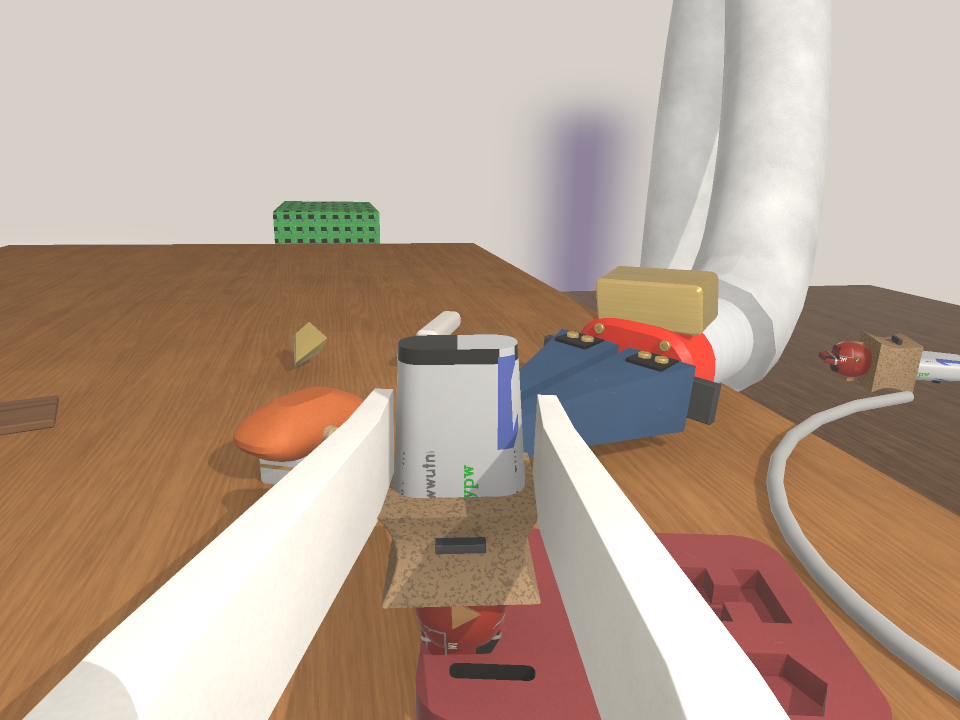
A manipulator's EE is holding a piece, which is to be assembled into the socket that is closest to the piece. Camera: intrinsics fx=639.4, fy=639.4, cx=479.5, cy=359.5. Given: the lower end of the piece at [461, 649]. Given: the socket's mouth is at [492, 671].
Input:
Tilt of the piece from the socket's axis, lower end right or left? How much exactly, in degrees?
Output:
right, 1°
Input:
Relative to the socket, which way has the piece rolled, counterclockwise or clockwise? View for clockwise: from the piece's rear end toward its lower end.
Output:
counterclockwise
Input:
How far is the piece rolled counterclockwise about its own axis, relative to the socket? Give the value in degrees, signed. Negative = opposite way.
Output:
+4
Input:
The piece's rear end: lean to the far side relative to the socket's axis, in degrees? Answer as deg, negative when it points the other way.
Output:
0
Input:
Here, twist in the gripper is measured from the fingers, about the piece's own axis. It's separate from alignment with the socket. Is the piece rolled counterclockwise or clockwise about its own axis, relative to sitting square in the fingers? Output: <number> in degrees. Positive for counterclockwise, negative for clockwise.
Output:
+4
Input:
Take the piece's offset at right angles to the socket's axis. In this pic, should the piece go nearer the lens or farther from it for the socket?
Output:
Nearer
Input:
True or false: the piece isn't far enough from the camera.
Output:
False
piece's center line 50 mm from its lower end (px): [459, 468]
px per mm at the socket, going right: 4.2
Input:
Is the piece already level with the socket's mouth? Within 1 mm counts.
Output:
yes
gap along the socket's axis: 0.3 mm
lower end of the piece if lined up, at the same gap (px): [492, 670]
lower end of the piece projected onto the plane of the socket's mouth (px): [461, 650]
